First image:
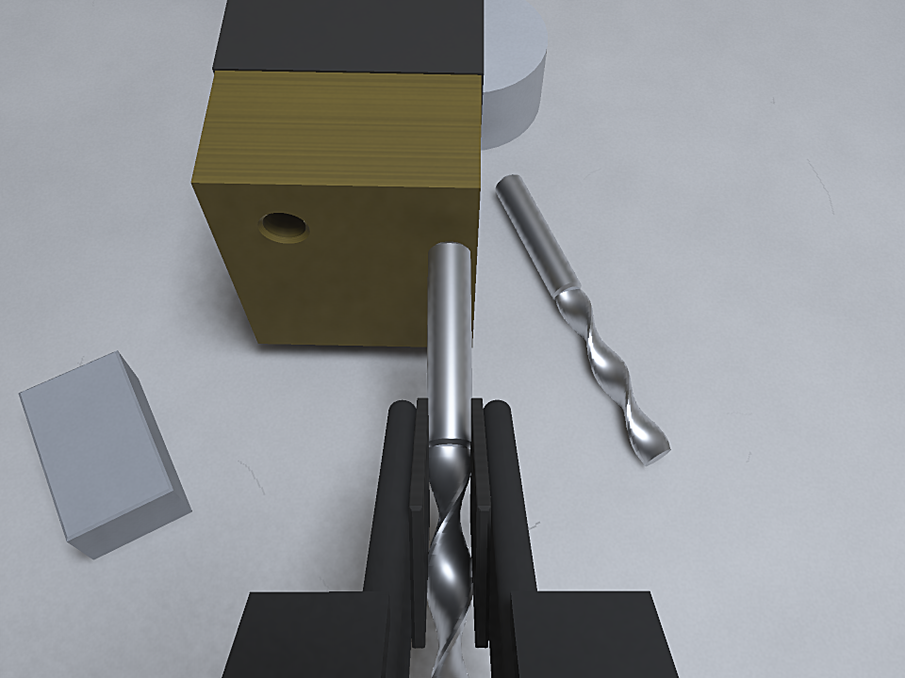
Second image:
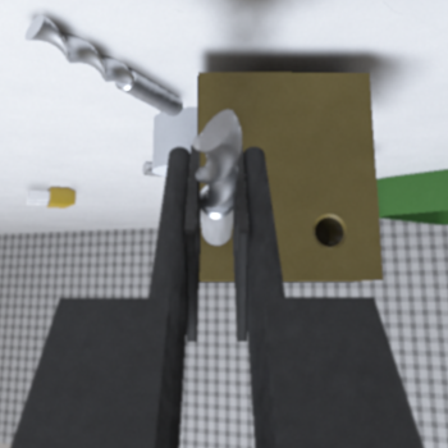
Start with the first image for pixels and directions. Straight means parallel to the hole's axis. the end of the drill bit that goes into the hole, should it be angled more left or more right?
right
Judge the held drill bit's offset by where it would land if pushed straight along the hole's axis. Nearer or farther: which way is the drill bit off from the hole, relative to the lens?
Nearer
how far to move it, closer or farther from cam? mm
farther, 4 mm
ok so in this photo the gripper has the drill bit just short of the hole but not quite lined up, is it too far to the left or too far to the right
too far to the right
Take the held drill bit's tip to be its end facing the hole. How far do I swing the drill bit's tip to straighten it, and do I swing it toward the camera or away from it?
5°, away from the camera
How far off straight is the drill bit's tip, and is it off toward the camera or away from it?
5°, toward the camera
